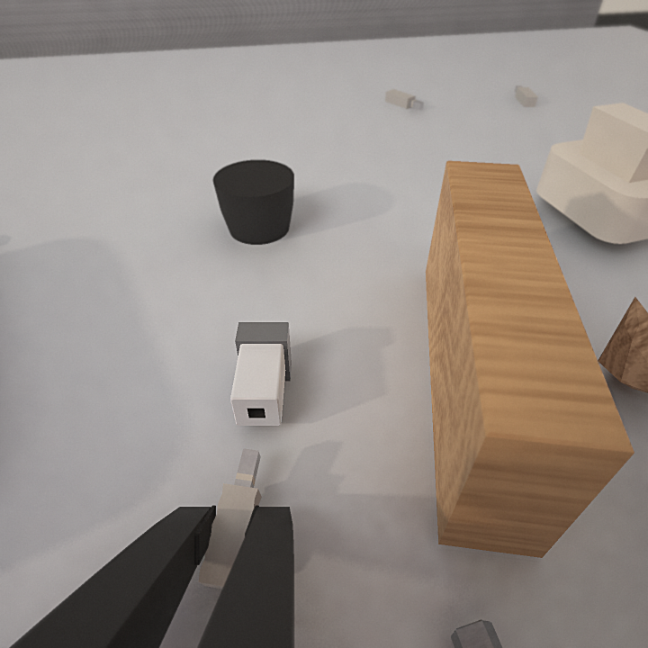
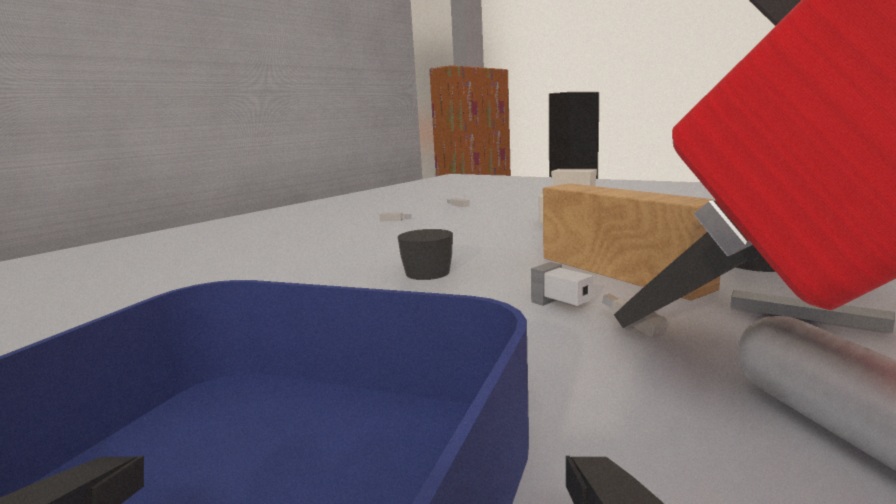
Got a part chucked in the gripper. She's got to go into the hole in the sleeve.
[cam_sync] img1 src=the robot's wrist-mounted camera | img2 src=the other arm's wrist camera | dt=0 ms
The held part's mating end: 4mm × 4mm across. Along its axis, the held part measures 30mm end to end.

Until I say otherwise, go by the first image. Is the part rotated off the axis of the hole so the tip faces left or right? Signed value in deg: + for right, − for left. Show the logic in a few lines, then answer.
Tip at (252, 452)
30 mm back along its center line: (219, 586)
If it were straight, that would be at (235, 582)
The difference has a component of 16.0 px left
At about 4.8 px/mm, that's 16.0 / 4.8 = 3.3 mm
Its back end leans asin(3.3 / 30) = 6° that way, so its tip points right
So: 6
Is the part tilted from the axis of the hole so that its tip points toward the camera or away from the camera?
Toward
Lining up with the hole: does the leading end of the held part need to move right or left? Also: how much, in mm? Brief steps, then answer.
Tip at (252, 452), hole at (256, 413)
Gap along the axis ≈ 11.2 mm
Pushed straight in, it lands at (256, 415)
Its miss has a component of 0.7 px right
Scale that way ≈ 3.73 px/mm
Offset = 0.7 / 3.73 = 0.2 mm
So: Left, 0.2 mm
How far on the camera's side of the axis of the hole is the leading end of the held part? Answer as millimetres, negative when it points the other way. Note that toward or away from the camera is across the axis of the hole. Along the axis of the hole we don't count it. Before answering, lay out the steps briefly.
The first image: tip at (252, 452), hole at (256, 413)
The second image: tip at (605, 297), hole at (585, 290)
Let g be the gap along the axis, d the offset away from the first image's camera, and s the offset to the right in the first image
s ≈ 0.2 mm
In the first image it looks 9.8 mm out along the axis: 0.82 g + 0.57 d = 9.8
In the second image it looks 1.0 mm across the axis (down is positive): 0.97 d - 0.23 s = 1.0
Solving: g = 11.2 mm, d = 1.1 mm
So: -1.1
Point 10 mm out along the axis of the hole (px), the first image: (252, 445)
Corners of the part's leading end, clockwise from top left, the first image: (243, 448), (258, 450), (260, 456), (245, 454)
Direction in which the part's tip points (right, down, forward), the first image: [0.14, -0.80, 0.58]
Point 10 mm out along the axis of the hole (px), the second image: (603, 295)
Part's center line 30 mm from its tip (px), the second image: (659, 328)
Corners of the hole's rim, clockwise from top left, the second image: (582, 287), (588, 284), (588, 293), (582, 296)
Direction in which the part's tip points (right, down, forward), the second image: [-0.53, -0.35, 0.77]
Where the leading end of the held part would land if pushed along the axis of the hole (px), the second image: (585, 292)
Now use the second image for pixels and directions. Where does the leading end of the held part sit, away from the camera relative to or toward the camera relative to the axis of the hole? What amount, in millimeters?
Away, 0.4 mm
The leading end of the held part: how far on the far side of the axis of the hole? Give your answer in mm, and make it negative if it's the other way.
0.4
